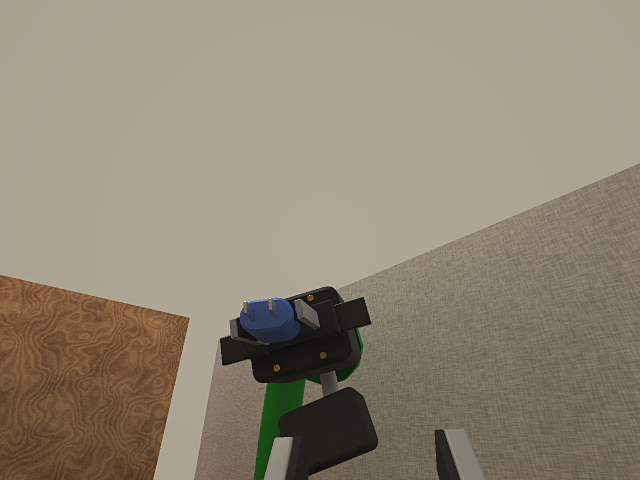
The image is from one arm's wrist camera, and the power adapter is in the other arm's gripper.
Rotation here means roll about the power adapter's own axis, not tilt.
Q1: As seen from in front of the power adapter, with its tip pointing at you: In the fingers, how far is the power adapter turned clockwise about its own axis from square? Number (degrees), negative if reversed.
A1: 7
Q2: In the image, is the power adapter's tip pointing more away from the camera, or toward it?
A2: toward
